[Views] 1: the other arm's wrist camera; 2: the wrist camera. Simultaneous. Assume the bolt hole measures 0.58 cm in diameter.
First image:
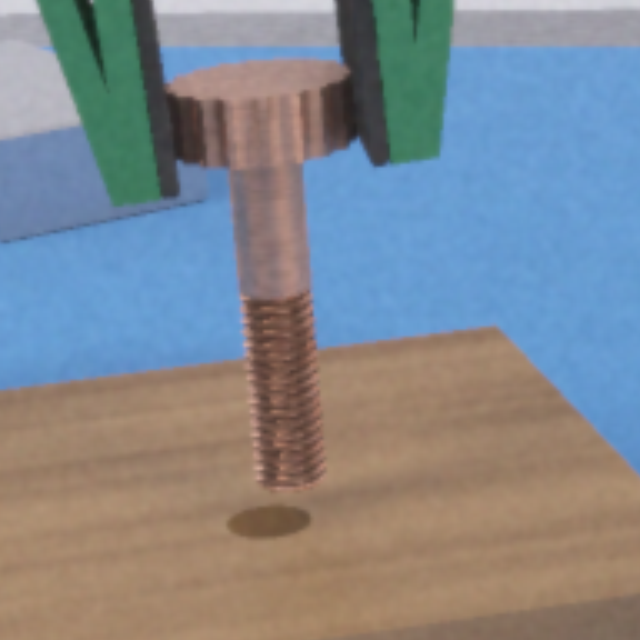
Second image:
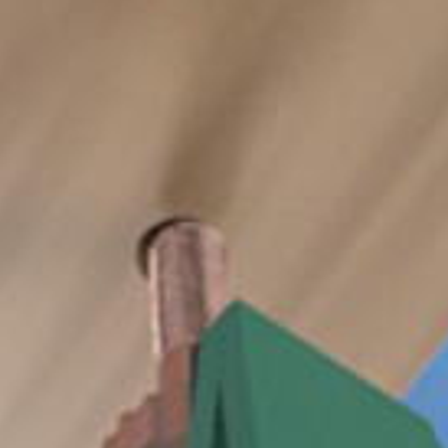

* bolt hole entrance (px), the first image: [269, 521]
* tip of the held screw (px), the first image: [291, 479]
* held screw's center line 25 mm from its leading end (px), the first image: [261, 117]
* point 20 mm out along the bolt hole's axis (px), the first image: [245, 238]
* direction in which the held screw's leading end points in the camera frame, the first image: [0.09, 0.92, 0.39]
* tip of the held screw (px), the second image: [189, 253]
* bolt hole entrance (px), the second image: [179, 255]
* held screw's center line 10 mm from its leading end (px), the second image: [194, 338]
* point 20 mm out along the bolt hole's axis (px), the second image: [187, 428]
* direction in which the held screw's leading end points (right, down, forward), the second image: [-0.04, -0.58, 0.81]
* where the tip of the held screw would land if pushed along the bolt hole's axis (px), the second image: [188, 232]
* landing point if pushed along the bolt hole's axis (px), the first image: [294, 515]

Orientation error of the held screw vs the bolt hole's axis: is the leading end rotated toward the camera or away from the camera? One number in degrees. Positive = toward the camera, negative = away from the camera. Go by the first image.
-1

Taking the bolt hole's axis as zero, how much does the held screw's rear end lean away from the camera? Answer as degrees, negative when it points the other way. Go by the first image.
-1

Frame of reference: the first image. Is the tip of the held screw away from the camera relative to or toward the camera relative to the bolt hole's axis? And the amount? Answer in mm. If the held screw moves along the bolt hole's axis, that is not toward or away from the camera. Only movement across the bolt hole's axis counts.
away, 0.7 mm

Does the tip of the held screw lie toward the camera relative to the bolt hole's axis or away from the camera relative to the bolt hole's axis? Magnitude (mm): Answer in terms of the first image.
away, 0.7 mm

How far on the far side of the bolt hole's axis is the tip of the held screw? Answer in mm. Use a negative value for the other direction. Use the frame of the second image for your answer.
-1.7

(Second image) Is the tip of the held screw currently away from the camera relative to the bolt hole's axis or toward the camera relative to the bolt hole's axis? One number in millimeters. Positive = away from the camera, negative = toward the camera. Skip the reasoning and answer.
-1.7
